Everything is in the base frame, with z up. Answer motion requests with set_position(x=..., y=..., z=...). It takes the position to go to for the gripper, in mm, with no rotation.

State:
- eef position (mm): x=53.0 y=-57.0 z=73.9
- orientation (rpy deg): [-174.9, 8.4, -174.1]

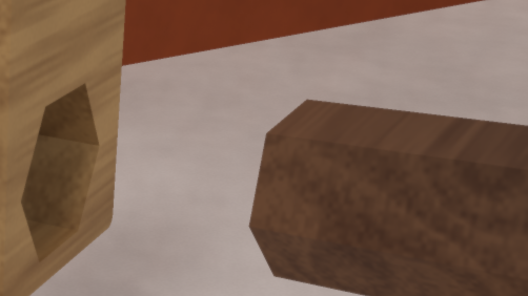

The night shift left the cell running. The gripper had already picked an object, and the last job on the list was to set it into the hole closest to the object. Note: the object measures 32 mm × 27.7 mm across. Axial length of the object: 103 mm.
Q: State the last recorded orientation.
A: [-174.9, 8.4, -174.1]
